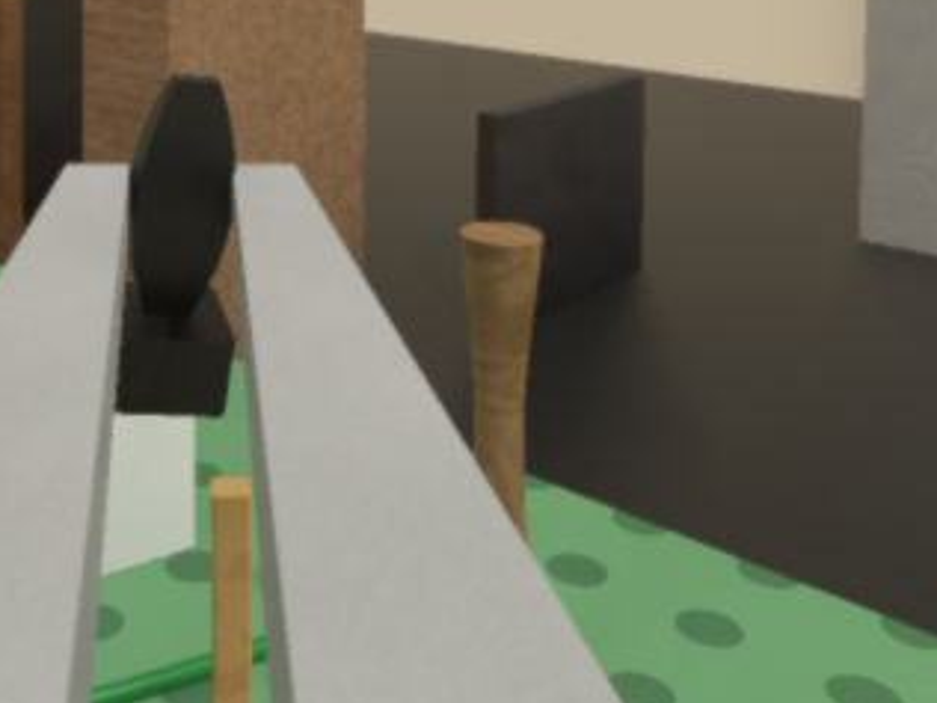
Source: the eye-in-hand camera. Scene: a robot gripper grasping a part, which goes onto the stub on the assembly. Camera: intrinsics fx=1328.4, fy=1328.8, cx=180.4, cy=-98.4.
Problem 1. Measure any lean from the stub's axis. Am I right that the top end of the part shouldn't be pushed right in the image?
Yes
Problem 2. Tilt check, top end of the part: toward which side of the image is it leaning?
Right
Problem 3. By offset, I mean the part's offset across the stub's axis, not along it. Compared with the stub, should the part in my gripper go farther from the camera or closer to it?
It should go farther from the camera.
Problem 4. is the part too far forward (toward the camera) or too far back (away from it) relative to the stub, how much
too far forward, 9.5 mm
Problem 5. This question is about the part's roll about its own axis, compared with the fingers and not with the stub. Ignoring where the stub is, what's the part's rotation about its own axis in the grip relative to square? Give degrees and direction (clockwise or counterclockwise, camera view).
9° counterclockwise
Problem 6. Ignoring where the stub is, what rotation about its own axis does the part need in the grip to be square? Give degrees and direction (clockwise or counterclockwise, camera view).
9° clockwise
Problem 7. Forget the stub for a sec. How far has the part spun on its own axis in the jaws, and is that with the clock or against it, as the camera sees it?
9 degrees against the clock
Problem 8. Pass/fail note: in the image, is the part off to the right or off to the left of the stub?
Off to the left
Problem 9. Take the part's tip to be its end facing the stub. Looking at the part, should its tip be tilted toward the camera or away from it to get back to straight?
toward
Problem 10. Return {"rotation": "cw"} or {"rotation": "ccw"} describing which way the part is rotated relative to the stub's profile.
{"rotation": "ccw"}
